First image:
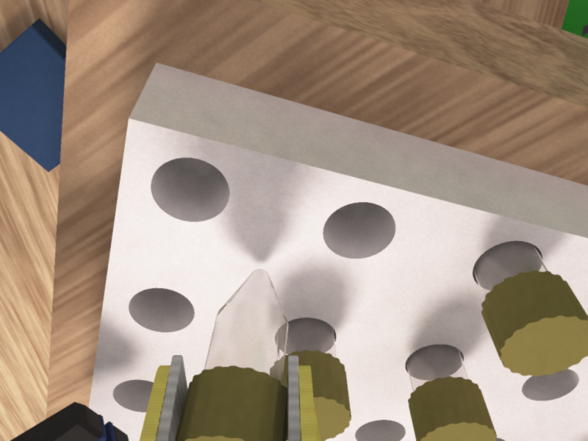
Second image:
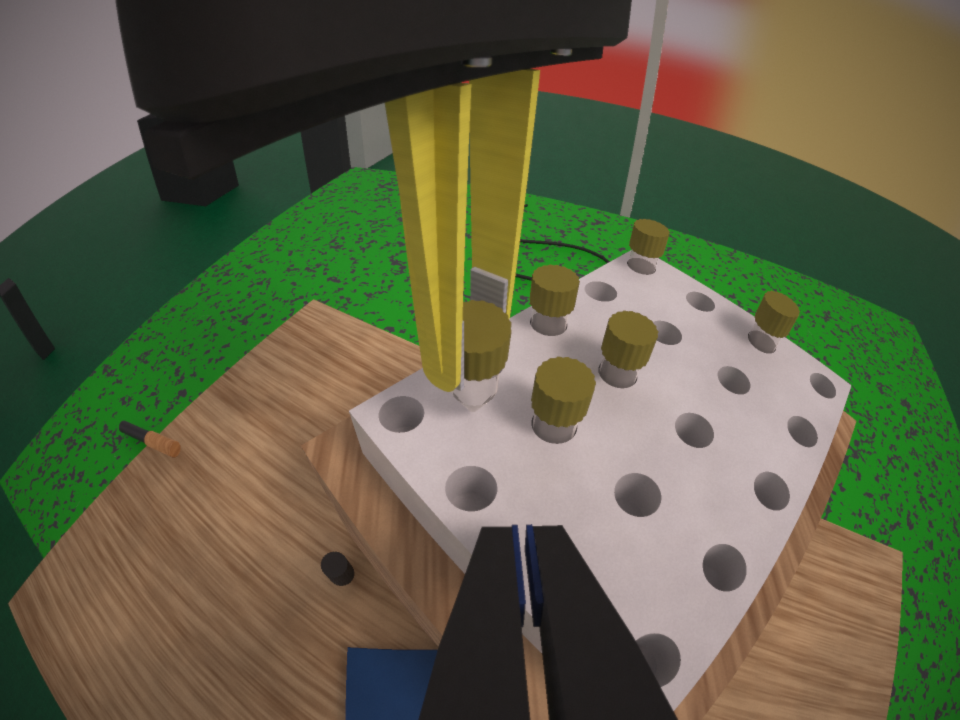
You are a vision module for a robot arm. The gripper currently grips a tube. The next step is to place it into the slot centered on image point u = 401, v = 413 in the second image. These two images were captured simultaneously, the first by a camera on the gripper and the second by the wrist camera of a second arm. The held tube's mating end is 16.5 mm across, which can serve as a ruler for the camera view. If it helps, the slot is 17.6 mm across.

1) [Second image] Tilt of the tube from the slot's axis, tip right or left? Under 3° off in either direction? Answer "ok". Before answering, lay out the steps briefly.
Tip at [473, 407]
30 mm back along its center line: [475, 358]
If it were straight, that would be at [474, 349]
The difference has a component of 0.5 px left
At about 3.11 px/mm, that's 0.5 / 3.11 = 0.2 mm
Its back end leans asin(0.2 / 30) = 0° that way
So: ok

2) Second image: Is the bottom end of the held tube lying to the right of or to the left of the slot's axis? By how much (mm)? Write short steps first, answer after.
Tip at [473, 407], slot at [401, 413]
Gap along the axis ≈ 3.5 mm
Pushed straight in, it lands at [472, 413]
Its miss has a component of 71.6 px right
Scale that way ≈ 2.64 px/mm
Offset = 71.6 / 2.64 = 27.1 mm
So: Right, 27.1 mm

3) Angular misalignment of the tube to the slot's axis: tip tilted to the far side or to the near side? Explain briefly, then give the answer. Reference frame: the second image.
If it were straight, the tube would be seen about 38° from end-on
It's seen about 31° from end-on
Its back end leans 38 - 31 = 7° to the near side, so its tip points to the far side
So: Far side
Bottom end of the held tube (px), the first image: [260, 274]
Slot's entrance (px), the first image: [190, 191]
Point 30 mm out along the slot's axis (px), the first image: [168, 285]
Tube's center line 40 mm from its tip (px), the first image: [233, 430]
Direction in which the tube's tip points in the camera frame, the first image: [0.08, -0.67, 0.74]
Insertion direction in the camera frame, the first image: [-0.02, -0.61, 0.79]
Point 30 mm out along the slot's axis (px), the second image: [391, 358]
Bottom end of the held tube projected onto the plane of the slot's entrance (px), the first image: [261, 264]
